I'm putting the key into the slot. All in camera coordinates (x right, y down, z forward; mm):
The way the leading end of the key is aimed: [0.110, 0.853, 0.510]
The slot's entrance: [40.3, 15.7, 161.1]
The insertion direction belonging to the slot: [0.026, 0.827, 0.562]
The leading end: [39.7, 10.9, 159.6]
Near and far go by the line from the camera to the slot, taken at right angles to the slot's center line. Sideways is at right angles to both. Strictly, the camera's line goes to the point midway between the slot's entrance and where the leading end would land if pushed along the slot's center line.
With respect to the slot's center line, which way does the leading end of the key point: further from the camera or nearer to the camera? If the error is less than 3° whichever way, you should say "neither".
neither

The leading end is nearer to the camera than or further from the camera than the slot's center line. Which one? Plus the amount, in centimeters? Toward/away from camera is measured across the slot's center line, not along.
further, 0.1 cm

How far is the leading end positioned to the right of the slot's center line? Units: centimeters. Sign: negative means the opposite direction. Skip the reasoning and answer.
-0.1

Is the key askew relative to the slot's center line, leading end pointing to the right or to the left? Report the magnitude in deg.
right, 6°
